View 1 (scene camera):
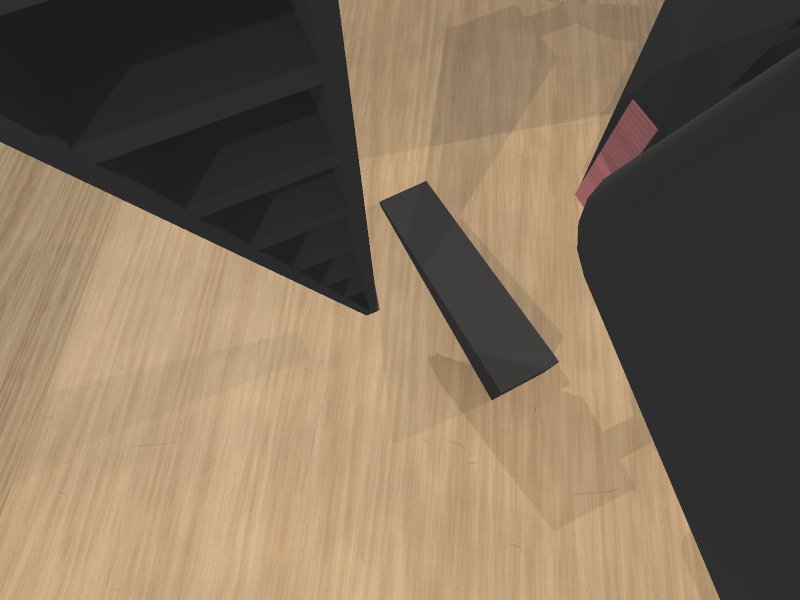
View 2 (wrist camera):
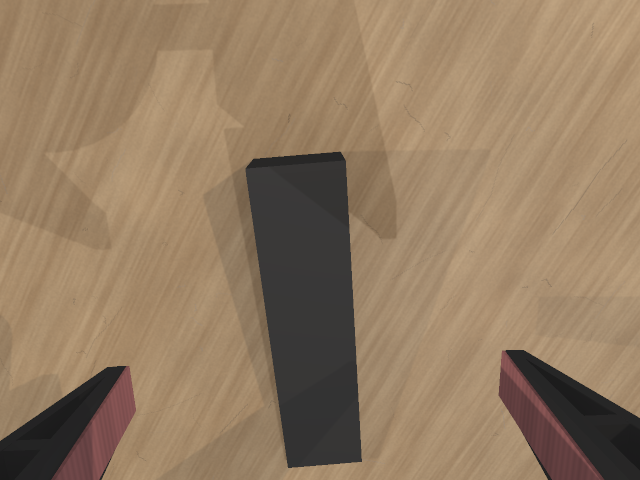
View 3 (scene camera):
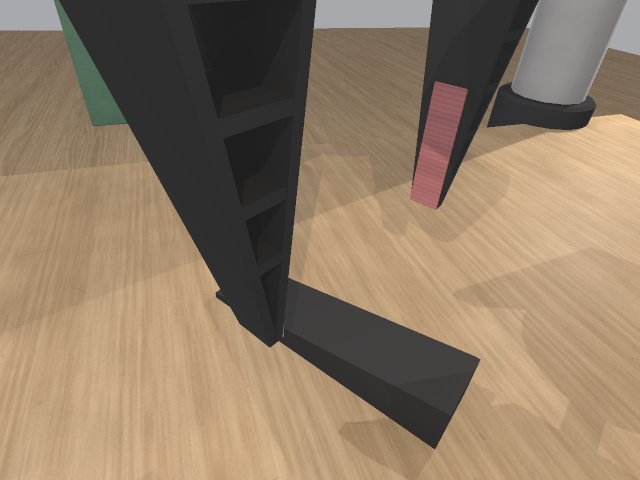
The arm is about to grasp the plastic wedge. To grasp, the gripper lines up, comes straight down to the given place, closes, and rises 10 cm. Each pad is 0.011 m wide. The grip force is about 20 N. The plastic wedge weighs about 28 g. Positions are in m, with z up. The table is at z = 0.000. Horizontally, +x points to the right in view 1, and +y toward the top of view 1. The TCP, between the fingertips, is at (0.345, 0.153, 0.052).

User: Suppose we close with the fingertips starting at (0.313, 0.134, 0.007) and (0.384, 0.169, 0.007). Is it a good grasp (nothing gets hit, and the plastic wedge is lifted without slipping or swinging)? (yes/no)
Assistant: yes
